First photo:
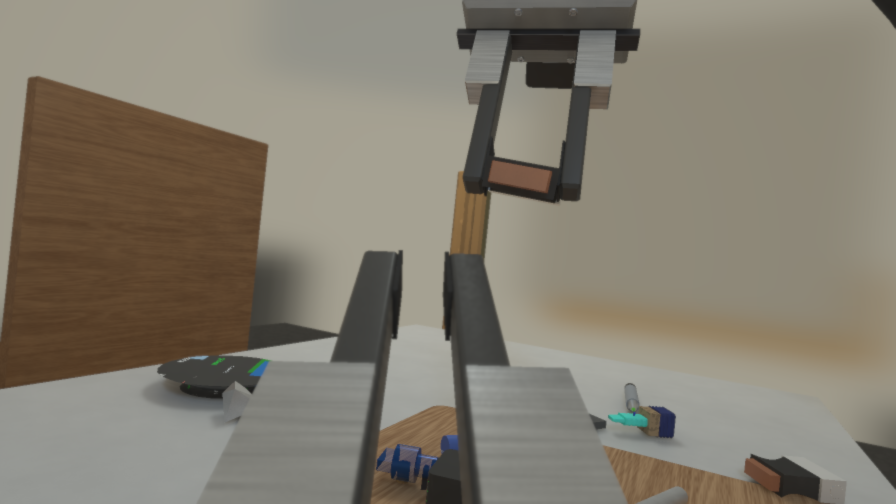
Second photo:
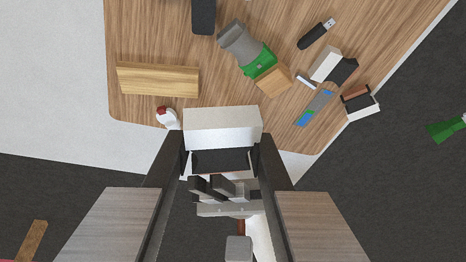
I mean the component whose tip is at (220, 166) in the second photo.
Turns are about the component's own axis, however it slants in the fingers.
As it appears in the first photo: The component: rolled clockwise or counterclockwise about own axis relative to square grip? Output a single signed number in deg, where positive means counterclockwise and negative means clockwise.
-7

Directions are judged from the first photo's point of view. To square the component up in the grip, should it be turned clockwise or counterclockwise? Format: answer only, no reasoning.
counterclockwise

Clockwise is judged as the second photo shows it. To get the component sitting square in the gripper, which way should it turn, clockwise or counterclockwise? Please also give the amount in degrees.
7 deg clockwise

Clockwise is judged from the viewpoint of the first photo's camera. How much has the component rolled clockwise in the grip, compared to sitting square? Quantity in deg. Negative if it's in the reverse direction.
+7
